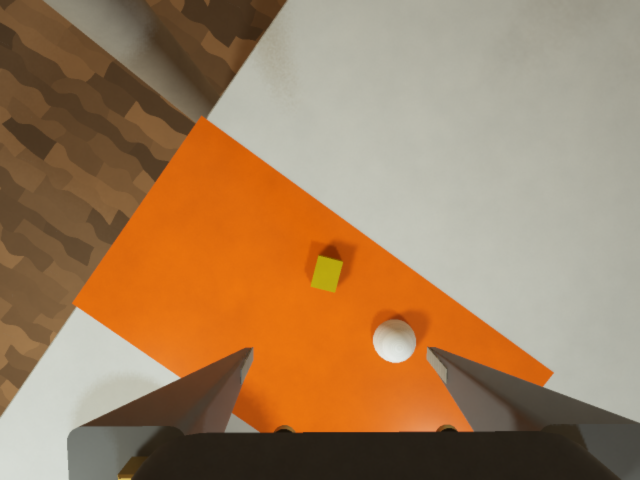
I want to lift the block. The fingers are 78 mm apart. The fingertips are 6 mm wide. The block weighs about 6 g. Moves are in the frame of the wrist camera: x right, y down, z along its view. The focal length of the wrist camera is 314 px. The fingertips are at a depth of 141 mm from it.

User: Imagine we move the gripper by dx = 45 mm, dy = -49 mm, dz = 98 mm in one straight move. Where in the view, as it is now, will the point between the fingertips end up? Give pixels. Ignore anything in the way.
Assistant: (391, 242)

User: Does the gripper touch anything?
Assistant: No

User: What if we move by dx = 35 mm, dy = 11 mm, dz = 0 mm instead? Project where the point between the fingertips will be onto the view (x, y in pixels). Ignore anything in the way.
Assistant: (417, 377)

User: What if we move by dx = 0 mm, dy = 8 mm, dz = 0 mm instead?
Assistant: (340, 370)

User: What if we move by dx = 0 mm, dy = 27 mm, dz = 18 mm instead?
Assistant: (337, 393)

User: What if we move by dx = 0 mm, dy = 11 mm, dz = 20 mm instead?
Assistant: (337, 361)

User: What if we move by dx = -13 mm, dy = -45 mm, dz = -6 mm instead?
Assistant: (310, 252)

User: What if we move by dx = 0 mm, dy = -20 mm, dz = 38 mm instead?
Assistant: (335, 294)

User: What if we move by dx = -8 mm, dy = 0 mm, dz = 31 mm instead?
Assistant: (322, 332)

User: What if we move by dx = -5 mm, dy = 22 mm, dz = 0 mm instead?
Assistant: (329, 401)
